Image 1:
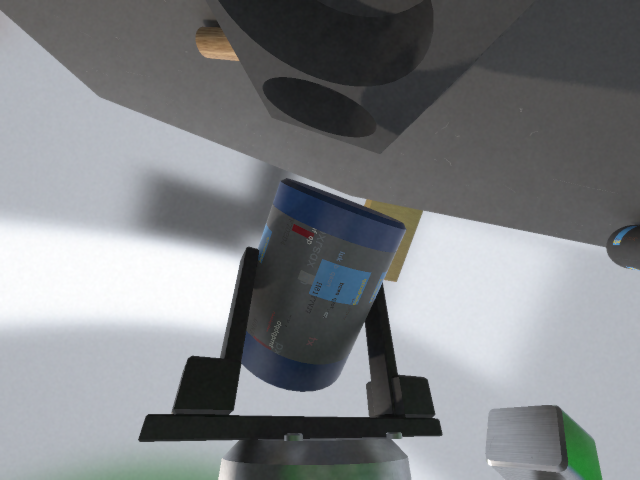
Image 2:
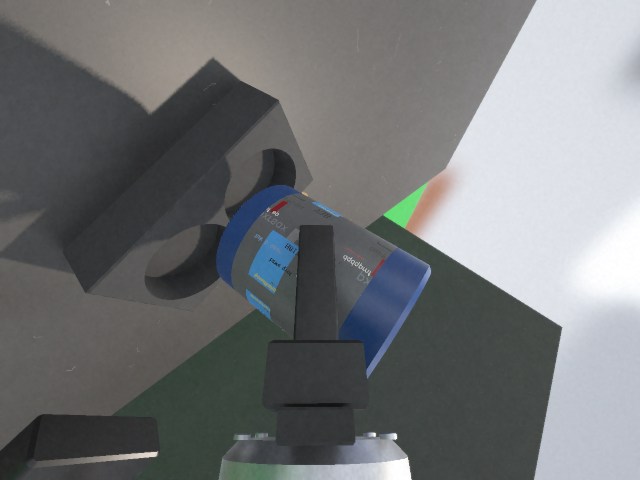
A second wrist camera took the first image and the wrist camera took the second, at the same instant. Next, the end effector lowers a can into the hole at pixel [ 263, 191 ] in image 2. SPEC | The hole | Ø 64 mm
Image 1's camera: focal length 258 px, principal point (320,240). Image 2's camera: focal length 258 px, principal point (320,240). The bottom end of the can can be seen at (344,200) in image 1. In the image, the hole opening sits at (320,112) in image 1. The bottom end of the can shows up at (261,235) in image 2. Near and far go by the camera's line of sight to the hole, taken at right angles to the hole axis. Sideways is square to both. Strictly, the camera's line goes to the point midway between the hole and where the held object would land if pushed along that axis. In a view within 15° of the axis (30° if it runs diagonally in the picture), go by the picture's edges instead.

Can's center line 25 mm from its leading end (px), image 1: (325,248)
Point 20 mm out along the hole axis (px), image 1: (308,148)
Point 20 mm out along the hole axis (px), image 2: (282,205)
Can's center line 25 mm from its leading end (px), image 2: (295,258)
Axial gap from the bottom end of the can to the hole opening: 42.2 mm
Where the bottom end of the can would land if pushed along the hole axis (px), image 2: (218,197)
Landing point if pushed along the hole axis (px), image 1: (374,110)
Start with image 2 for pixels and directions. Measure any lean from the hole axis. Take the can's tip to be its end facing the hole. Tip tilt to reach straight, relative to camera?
3° away from the camera.
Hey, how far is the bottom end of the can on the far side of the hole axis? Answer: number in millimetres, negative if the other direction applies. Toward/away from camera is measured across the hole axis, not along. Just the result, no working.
-28.7
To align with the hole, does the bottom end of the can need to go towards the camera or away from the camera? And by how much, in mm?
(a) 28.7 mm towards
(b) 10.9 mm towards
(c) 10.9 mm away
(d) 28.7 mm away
d
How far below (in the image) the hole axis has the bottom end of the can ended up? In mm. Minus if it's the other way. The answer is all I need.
+22.3
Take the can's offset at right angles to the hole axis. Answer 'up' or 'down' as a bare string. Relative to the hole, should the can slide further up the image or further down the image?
up
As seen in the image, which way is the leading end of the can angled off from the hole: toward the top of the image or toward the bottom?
bottom
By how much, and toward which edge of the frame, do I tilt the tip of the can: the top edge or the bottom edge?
5° toward the top edge
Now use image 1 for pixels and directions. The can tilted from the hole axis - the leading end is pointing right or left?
Right
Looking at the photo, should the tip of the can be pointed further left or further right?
It should be pointed further left.
